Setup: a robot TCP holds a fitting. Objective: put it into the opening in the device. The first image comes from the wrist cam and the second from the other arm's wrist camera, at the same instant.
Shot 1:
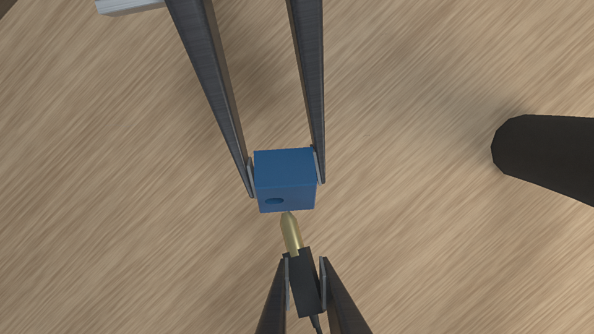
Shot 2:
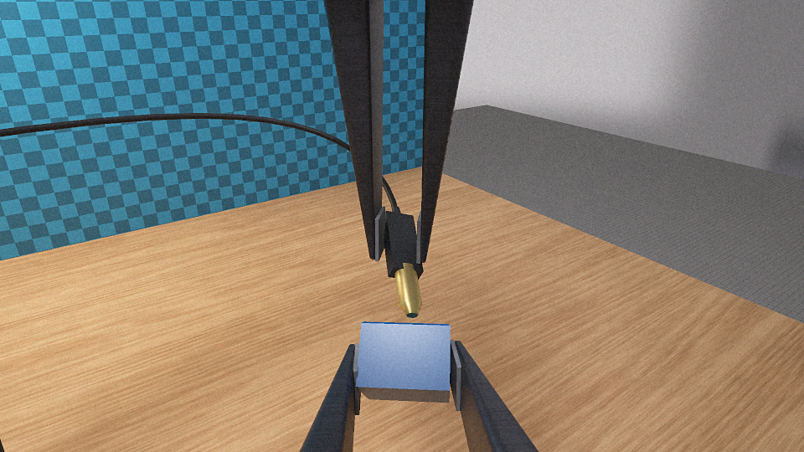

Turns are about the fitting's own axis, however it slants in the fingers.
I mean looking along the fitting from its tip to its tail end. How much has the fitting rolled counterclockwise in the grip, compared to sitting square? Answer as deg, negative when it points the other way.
-23.8

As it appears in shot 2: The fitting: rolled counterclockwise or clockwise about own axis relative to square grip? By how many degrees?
Clockwise, 23.8°
